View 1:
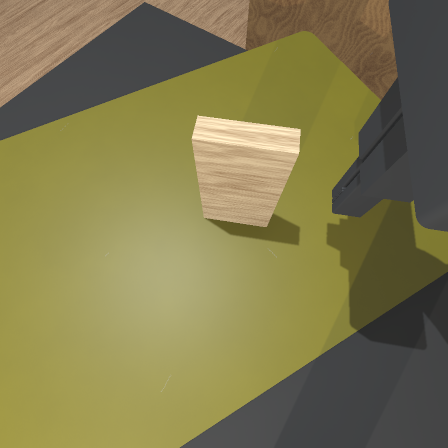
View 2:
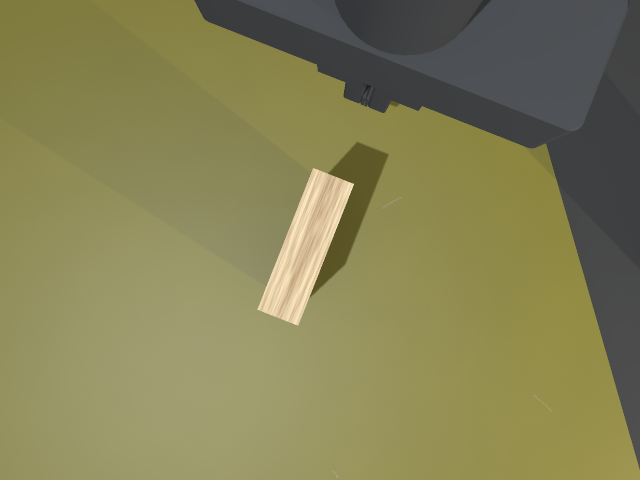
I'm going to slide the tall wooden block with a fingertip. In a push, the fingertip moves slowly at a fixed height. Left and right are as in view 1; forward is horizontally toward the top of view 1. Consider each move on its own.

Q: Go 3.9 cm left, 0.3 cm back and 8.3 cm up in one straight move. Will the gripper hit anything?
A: No.

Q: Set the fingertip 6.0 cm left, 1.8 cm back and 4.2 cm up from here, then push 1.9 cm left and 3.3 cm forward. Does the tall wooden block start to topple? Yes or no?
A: Yes
